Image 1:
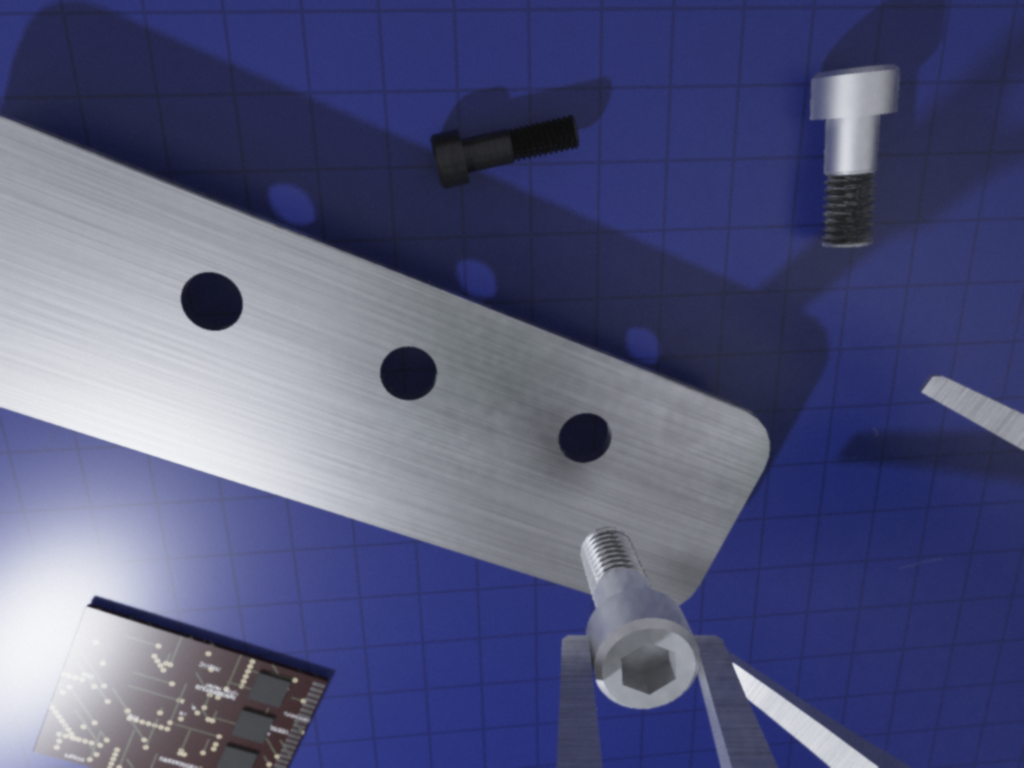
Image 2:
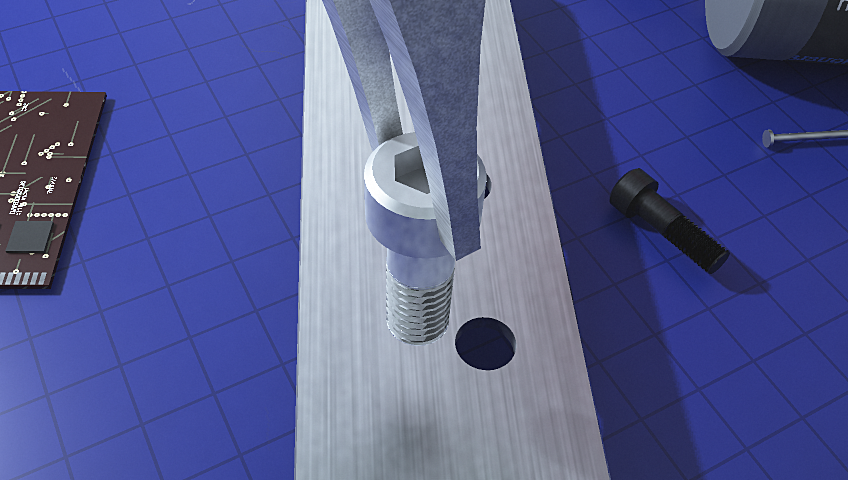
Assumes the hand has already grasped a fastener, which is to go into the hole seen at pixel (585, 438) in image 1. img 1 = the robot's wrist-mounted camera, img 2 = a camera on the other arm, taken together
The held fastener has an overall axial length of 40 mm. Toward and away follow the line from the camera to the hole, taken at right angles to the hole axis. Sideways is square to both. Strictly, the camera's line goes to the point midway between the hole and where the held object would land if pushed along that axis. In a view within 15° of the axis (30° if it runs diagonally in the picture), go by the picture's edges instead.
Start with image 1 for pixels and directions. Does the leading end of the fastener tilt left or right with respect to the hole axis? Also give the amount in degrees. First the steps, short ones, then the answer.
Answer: Leading end at (606, 549)
30 mm back along its center line: (635, 632)
If it were straight, that would be at (641, 634)
The difference has a component of 4.0 px left
At about 5.42 px/mm, that's 4.0 / 5.42 = 0.7 mm
Its tail end leans asin(0.7 / 30) = 1° that way, so its leading end points right
Final answer: Right, 1°
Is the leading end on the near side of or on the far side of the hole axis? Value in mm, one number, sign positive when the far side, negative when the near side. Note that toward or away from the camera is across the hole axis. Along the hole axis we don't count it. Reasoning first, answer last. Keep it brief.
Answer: Image 1: leading end at (606, 549), hole at (585, 438)
Image 2: leading end at (417, 320), hole at (485, 343)
Let g be the gap along the axis, d the offset away from image 1's camera, and s the offset to the right in image 1
s ≈ -6.0 mm
In image 1 it looks 24.3 mm out along the axis: 0.43 g + 0.9 d + 0.03 s = 24.3
In image 2 it looks 1.8 mm out along the axis: 0.52 g - 0.75 d - 0.41 s = 1.8
Solving: g = 22.5 mm, d = 16.5 mm
Final answer: 16.5
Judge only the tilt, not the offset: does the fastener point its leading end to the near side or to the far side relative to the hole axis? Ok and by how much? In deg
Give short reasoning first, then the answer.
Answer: If it were straight, the fastener would be seen about 33° from end-on
It's seen about 31° from end-on
Its tail end leans 33 - 31 = 2° to the near side, so its leading end points to the far side
Final answer: Far side, 2°
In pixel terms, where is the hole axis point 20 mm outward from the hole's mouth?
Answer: (602, 473)
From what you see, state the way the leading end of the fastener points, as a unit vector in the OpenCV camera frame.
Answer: [-0.06, -0.30, 0.95]
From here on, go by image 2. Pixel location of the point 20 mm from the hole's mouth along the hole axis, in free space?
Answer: (494, 290)
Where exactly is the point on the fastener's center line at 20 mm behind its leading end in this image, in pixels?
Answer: (421, 252)
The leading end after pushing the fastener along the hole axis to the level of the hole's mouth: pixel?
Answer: (414, 379)
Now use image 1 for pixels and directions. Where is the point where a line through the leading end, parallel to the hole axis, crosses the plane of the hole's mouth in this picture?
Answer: (587, 502)
